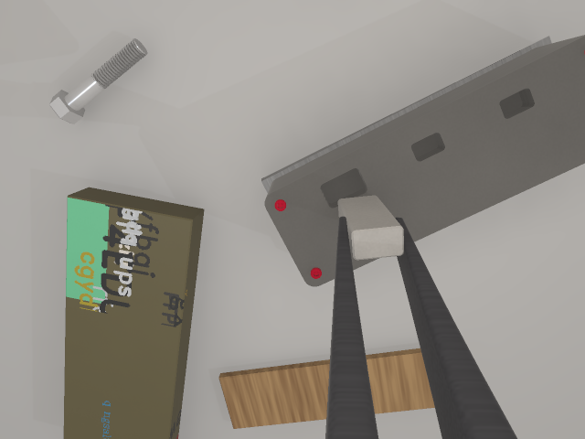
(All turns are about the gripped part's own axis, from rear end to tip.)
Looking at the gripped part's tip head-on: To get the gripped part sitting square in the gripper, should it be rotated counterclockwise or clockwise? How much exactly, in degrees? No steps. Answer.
Counterclockwise, 7°
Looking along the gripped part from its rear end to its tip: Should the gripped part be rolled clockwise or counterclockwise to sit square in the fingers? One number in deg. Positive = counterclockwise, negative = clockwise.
-7
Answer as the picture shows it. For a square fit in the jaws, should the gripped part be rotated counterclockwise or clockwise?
Clockwise
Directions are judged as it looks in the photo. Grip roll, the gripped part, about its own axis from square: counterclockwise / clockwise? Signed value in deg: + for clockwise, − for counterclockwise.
-7
